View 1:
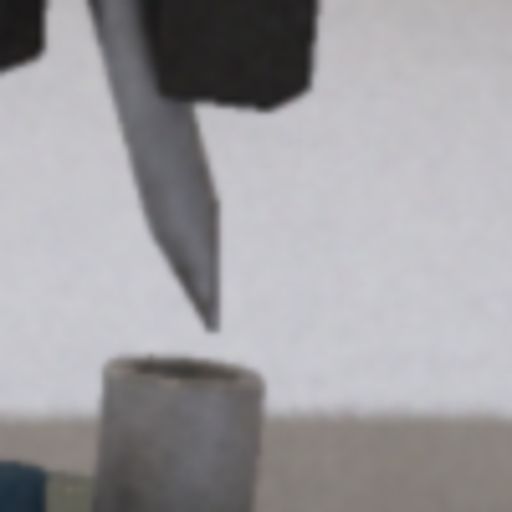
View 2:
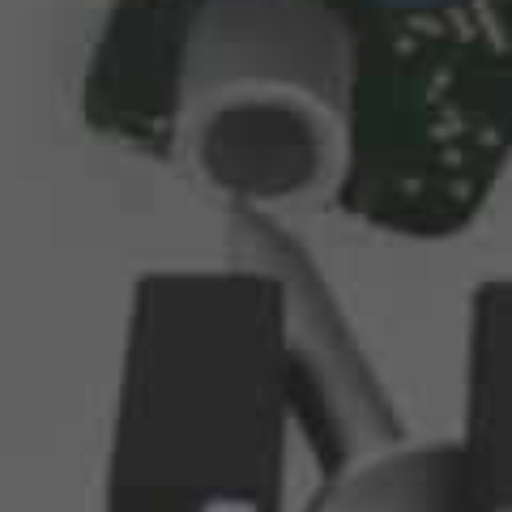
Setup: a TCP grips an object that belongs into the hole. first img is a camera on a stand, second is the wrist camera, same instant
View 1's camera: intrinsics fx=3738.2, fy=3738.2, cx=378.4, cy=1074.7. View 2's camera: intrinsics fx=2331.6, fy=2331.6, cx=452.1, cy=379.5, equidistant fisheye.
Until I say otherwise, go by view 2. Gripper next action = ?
Swing the object's tail end 20° left and 4° farther from the camera, pivoting on its leading end. Move the object 1.5 mm right and 1.8 mm closer to the camera. Then slide it straight in.
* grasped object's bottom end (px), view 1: [214, 332]
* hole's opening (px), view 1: [185, 369]
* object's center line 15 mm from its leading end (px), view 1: [163, 139]
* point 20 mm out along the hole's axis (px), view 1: [207, 105]
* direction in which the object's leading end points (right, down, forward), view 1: [0.25, 0.92, 0.31]
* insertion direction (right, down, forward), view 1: [-0.10, 0.93, 0.35]
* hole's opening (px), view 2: [259, 156]
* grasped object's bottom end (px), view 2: [234, 198]
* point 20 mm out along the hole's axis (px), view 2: [243, 343]
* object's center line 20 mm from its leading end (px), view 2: [322, 371]
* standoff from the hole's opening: 2.9 mm
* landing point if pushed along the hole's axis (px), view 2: [236, 173]
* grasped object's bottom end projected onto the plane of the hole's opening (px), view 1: [211, 369]
